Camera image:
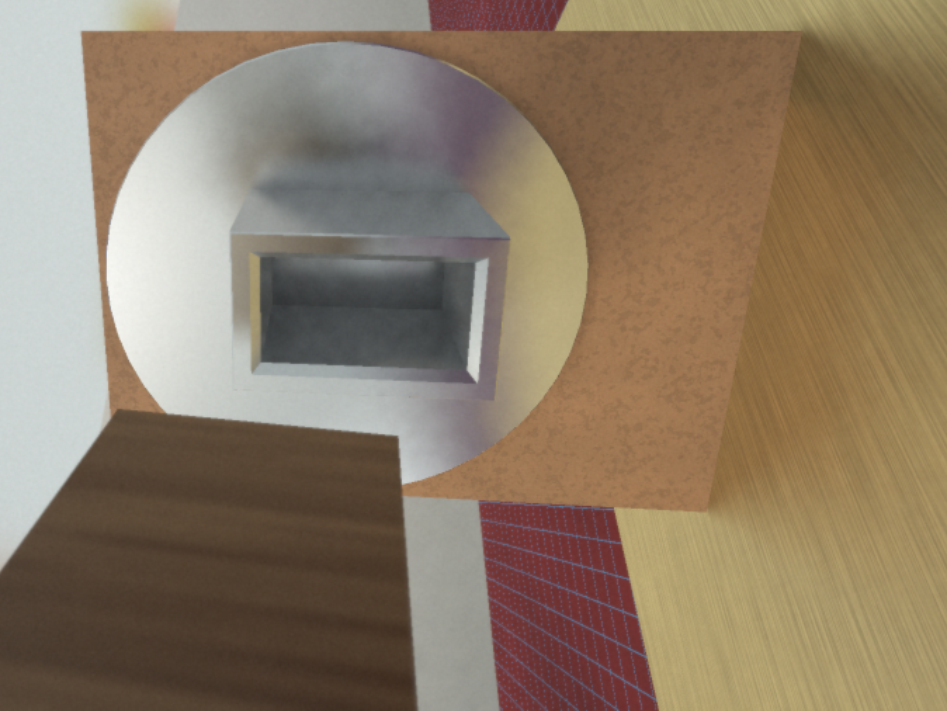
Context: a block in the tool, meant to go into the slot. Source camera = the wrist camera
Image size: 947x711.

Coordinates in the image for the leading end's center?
(254, 488)
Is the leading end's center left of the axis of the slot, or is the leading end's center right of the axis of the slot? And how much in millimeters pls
20.2 mm left
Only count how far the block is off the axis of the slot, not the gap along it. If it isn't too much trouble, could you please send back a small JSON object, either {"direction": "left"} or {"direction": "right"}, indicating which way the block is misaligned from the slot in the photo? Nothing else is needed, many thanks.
{"direction": "left"}
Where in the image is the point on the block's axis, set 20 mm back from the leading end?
(223, 598)
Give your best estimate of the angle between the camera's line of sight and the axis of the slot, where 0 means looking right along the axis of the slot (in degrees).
28
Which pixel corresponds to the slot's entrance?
(365, 318)
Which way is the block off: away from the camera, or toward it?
away
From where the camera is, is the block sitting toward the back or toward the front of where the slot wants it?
back
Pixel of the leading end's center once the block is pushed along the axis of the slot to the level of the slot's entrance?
(273, 365)
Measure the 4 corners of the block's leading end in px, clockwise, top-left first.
(118, 407), (398, 434), (391, 570), (125, 536)
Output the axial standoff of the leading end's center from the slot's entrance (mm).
36.7
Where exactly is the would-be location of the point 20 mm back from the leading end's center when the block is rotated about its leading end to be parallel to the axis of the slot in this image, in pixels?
(235, 603)
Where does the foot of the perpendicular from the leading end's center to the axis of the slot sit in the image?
(380, 428)
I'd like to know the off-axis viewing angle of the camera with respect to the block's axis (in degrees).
41
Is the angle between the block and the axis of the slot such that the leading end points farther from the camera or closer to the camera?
Farther
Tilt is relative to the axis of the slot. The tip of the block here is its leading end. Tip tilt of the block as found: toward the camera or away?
As found, the tip is tilted 2° away from the camera.
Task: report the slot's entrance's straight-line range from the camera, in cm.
13.2 cm
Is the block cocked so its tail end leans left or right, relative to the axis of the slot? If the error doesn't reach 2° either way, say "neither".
Left
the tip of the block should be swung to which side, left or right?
left
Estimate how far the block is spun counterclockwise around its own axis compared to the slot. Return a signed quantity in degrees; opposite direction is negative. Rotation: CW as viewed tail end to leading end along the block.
0
